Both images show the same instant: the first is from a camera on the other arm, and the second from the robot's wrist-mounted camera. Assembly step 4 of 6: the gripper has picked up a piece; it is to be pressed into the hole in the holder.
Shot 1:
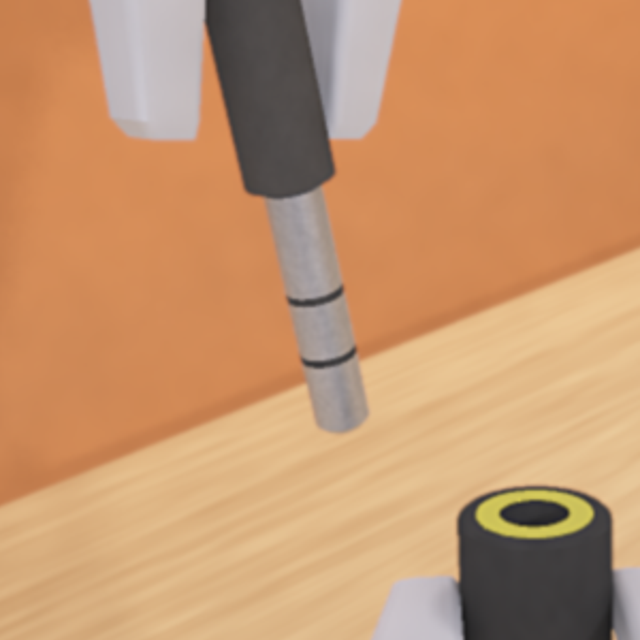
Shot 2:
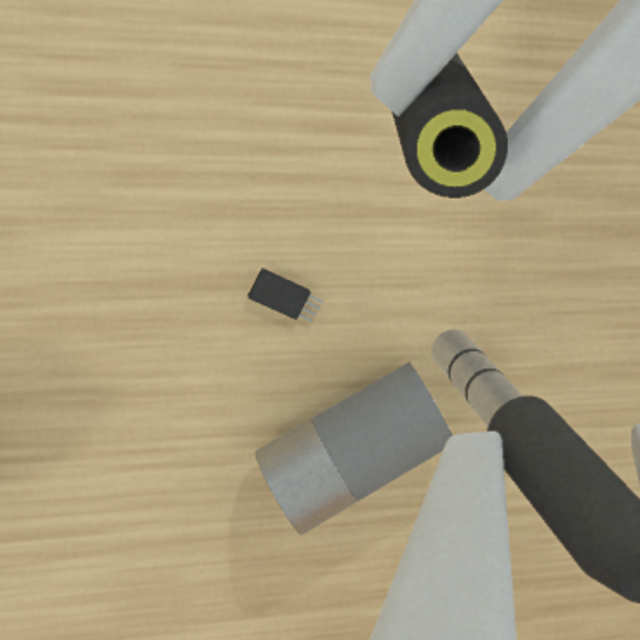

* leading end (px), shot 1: [344, 424]
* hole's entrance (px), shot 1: [534, 513]
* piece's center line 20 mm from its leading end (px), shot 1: [309, 265]
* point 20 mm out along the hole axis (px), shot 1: [531, 319]
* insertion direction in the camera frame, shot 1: [0.03, 0.96, 0.28]
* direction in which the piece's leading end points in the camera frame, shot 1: [0.15, 0.89, 0.44]
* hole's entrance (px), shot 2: [456, 148]
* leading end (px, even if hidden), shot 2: [449, 346]
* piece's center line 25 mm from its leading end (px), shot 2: [508, 414]
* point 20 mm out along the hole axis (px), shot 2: [474, 188]
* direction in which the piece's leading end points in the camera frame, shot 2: [-0.37, -0.28, 0.89]
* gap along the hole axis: 0.18 cm
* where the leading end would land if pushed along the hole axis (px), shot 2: [448, 341]
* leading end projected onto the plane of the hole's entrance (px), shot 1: [345, 439]
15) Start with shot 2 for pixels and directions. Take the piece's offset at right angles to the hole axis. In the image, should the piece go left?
No
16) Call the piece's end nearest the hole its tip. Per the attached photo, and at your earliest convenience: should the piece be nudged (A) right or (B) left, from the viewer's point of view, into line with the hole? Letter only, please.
A
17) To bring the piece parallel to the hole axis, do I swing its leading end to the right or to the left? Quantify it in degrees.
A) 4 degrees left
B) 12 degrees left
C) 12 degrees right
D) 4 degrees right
C
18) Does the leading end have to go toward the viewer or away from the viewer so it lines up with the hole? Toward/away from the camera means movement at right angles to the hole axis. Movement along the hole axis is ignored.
toward
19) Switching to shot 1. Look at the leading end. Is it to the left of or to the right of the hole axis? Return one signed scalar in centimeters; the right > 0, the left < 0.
-1.99
